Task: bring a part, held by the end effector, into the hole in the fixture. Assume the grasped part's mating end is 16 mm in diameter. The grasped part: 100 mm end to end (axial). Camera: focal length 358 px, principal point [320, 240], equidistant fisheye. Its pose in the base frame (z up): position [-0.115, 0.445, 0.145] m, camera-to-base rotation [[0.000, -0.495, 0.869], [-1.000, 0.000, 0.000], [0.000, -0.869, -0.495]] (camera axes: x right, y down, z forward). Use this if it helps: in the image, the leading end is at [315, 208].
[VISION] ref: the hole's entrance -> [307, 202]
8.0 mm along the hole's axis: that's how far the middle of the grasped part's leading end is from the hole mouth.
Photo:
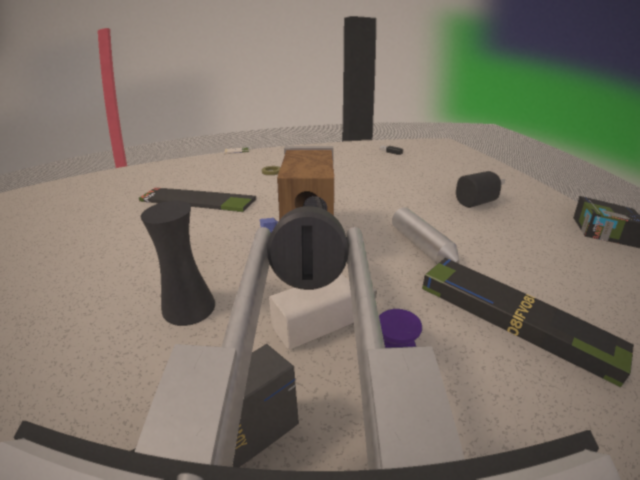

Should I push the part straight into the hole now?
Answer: Not yet. Tilt the part's back end 15 degrees away from the viewer, pivoting on its leading end. Shift the part 5.4 mm to the left. Then guide it straight in.

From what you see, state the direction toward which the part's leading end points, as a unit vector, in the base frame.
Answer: [0.97, -0.02, -0.26]

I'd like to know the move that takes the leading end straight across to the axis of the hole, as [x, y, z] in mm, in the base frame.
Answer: [0.0, 5.4, 0.2]
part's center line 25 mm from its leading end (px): [313, 215]
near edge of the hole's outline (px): [307, 190]
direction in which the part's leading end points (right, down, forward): [0.02, -0.25, 0.97]
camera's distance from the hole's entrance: 23.5 cm
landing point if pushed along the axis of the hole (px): [315, 203]
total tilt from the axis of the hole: 15 degrees
